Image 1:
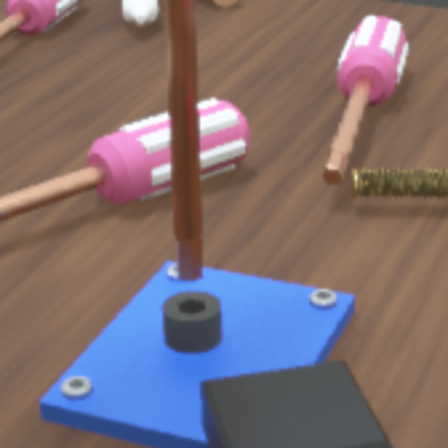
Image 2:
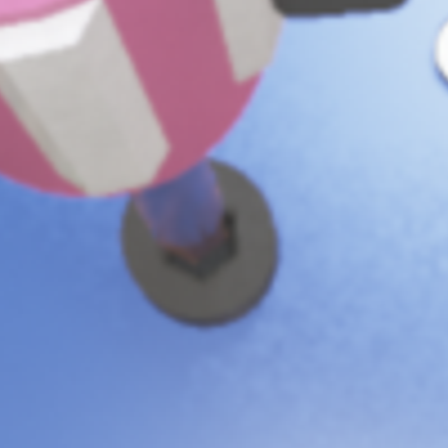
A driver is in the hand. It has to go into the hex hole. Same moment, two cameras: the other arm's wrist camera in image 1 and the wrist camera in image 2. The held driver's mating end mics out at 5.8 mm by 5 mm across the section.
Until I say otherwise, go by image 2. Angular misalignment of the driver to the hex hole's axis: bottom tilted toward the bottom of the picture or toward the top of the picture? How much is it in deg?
0 degrees

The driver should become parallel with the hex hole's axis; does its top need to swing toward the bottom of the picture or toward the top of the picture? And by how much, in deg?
0 degrees
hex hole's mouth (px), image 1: (191, 305)
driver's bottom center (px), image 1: (190, 276)
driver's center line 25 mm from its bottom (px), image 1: (185, 163)
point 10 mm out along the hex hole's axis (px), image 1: (189, 262)
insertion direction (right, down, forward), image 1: [-0.01, 0.85, 0.53]
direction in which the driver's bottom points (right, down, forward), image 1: [-0.01, 0.85, 0.53]
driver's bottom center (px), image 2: (191, 224)
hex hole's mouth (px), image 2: (198, 237)
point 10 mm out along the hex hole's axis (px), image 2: (189, 218)
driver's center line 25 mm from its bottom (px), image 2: (165, 169)
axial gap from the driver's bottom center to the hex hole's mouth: 6.8 mm
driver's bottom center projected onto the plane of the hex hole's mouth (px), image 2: (197, 236)
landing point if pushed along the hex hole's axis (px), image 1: (191, 305)
